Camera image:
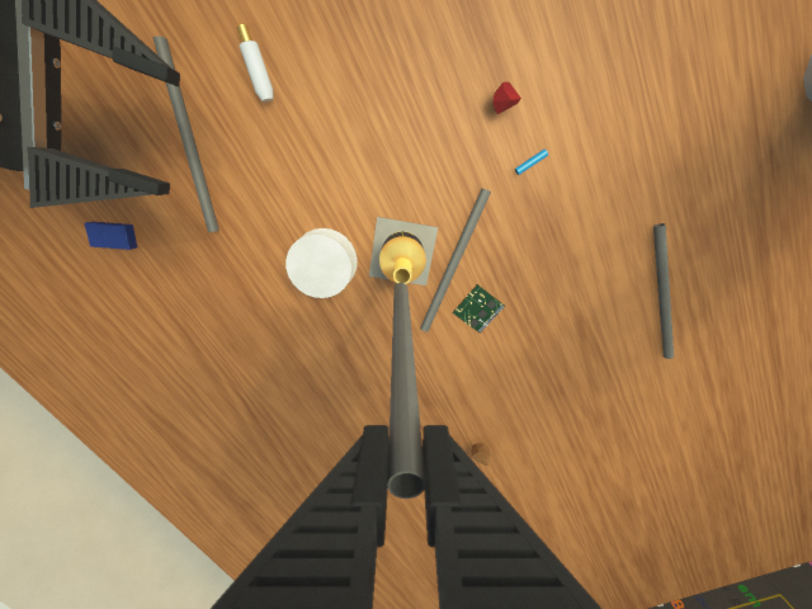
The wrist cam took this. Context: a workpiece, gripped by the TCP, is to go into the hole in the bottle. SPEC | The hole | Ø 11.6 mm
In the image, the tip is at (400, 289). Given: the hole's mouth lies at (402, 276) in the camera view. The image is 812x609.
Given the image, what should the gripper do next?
Shift the workpiece 0.11 cm right and 0.35 cm closer to the camera. Then push it straight in.
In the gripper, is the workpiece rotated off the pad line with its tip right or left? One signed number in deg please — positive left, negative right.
1.4
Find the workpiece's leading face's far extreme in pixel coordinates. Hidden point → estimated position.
(400, 295)
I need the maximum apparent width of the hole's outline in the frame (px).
15 px
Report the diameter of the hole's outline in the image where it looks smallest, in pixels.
14 px
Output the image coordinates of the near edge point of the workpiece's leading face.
(401, 282)
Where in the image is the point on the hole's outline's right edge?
(410, 276)
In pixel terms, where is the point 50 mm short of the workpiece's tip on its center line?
(401, 317)
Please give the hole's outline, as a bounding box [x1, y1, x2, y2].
[395, 268, 410, 283]
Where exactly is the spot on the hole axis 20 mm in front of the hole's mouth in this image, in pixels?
(402, 283)
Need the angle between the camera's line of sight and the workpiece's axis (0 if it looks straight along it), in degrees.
19.0°
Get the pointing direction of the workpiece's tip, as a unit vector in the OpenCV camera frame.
[-0.02, -0.37, 0.93]
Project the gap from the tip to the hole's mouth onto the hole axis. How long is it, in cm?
Hard to tell from this far: about 1.20 to 3.90 cm. A closer look would help.
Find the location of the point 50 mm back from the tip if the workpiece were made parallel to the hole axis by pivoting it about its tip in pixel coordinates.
(400, 315)
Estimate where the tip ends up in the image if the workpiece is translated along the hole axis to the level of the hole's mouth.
(401, 280)
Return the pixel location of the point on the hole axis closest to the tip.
(402, 284)
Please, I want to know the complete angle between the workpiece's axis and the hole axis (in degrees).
1.6°
